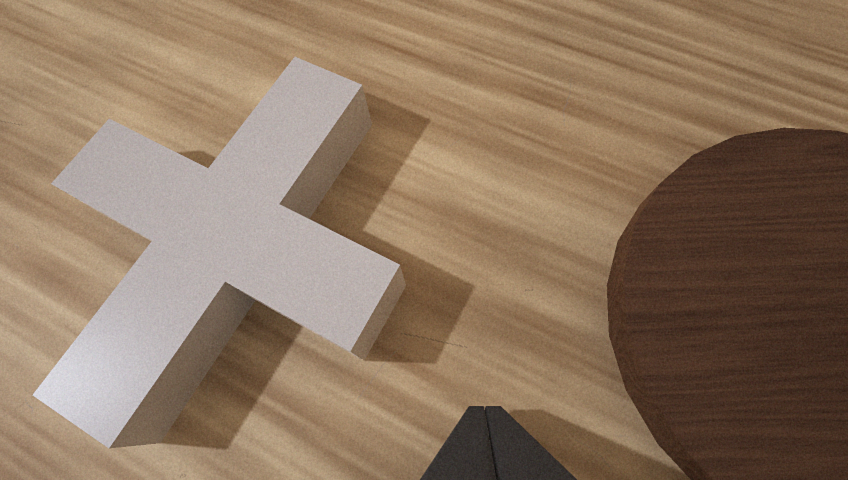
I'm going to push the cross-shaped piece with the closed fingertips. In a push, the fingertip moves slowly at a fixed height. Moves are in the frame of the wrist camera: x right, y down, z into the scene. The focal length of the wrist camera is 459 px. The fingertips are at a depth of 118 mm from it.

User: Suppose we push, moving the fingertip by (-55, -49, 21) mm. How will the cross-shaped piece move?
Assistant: It slides, and turns counterclockwise by about 5° (seen from above).
